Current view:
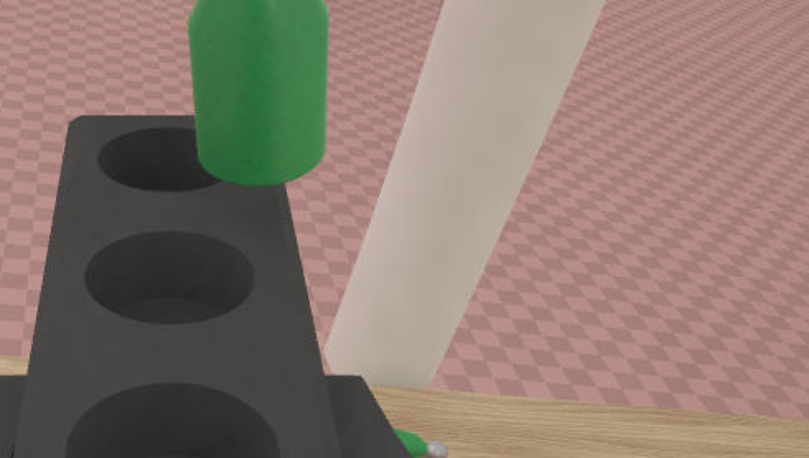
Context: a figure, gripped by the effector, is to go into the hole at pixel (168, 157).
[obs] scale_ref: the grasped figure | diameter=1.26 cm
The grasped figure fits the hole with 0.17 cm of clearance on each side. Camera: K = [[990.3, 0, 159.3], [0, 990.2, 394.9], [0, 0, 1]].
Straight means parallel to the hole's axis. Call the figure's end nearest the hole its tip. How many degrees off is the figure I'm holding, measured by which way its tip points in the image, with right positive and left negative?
5°
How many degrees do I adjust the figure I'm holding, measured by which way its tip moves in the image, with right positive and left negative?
-5°
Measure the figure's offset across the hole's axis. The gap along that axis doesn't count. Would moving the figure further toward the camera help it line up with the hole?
No
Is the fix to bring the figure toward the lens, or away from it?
Away from the lens, 11.4 mm.
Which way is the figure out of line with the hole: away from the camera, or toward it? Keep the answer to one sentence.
It is out of line toward the camera.
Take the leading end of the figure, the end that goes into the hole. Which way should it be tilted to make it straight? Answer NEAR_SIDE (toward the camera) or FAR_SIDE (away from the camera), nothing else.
NEAR_SIDE
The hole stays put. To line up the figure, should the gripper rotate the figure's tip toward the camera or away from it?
Rotate the tip 6° toward the camera.
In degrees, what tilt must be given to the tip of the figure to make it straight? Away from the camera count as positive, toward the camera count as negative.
-6°
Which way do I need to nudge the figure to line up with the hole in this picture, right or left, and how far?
Left, 9.8 mm
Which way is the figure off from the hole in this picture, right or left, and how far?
Right, 9.8 mm
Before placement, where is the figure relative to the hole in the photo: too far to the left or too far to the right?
It's too far to the right.
